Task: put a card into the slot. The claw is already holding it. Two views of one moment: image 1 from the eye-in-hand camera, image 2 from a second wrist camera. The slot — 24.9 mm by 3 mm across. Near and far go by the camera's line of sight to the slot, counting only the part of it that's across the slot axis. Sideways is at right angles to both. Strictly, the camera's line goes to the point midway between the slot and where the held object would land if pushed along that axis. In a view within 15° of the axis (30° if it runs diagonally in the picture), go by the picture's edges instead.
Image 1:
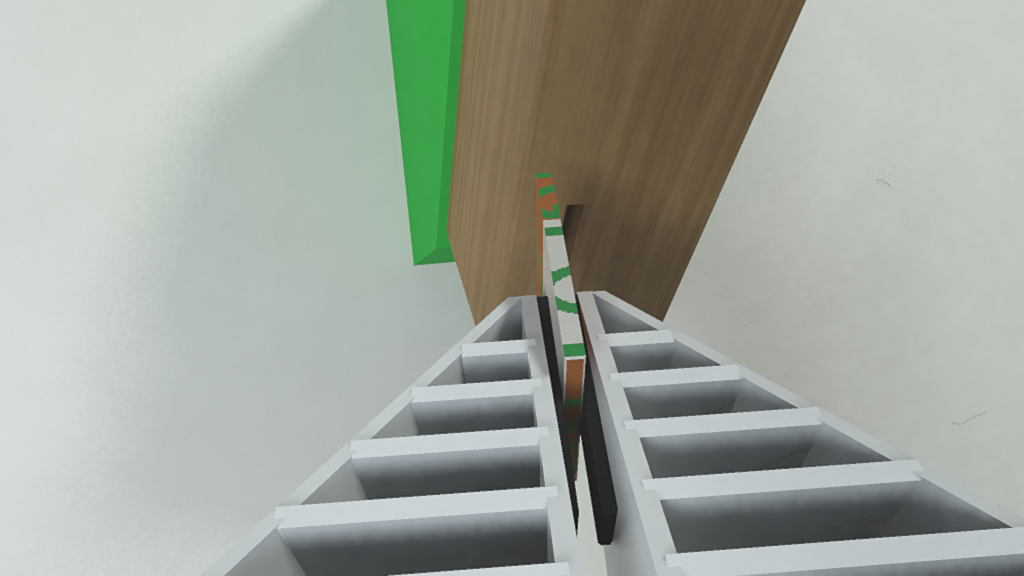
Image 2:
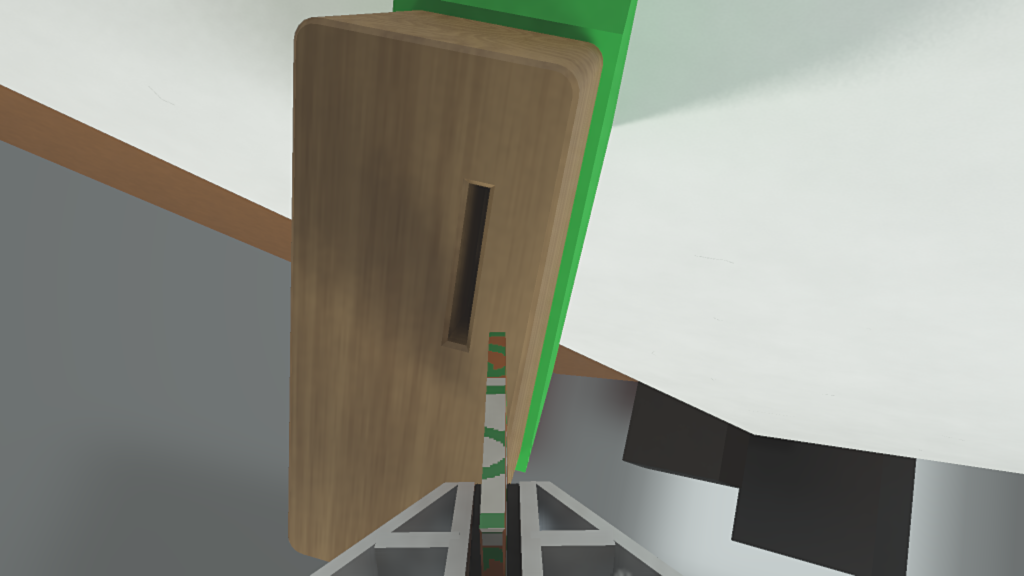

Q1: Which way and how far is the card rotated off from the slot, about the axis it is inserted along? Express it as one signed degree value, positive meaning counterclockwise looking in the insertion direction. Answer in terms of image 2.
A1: +10°
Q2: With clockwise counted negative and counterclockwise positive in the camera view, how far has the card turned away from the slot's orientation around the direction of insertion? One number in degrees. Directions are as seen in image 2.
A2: +10°
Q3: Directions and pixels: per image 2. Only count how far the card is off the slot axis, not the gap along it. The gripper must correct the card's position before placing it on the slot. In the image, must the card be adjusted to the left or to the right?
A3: To the left
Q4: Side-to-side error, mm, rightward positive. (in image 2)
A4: 12.5 mm
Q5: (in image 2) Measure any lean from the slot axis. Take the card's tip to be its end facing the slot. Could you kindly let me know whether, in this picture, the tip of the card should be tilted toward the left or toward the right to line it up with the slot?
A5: The tip should be tilted toward the right.
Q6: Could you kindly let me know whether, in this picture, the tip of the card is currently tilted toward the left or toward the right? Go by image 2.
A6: The tip is tilted toward the left.
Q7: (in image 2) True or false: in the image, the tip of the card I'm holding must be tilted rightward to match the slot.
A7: True
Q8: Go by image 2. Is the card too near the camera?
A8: No
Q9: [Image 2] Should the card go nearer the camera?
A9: Yes
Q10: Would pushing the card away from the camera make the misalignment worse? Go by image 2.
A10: Yes
